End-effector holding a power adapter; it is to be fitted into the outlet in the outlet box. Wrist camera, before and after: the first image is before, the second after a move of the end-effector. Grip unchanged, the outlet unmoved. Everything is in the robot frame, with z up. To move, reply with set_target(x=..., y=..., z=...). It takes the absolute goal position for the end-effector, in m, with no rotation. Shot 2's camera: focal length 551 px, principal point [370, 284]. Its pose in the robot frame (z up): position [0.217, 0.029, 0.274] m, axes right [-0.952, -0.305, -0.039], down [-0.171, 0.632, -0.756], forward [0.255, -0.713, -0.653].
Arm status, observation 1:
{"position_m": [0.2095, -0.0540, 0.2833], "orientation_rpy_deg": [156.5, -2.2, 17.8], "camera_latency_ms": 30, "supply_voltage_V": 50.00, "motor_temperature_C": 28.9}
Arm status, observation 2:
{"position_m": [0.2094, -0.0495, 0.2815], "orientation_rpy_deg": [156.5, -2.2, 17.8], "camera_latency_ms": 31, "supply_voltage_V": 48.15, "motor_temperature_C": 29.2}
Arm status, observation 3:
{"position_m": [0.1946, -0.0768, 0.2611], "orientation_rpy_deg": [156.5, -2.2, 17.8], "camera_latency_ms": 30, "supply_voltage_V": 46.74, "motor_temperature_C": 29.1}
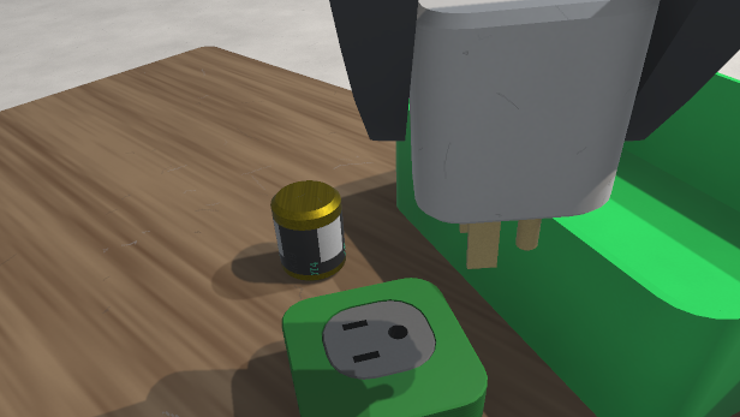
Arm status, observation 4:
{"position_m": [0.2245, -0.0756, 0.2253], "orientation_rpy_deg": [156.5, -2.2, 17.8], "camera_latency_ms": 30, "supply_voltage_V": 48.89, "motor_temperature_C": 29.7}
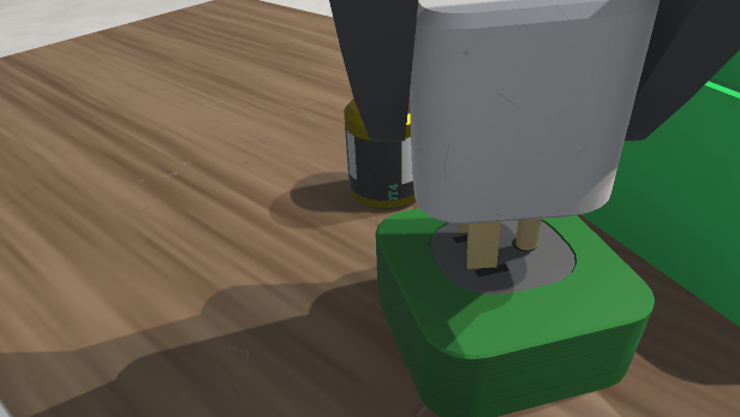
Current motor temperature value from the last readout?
29.7 C
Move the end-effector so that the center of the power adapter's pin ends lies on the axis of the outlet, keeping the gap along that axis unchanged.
set_target(x=0.2243, y=-0.0760, z=0.2253)
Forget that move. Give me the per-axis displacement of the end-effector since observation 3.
[0.0299, 0.0012, -0.0358]
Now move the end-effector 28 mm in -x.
set_target(x=0.1965, y=-0.0756, z=0.2253)
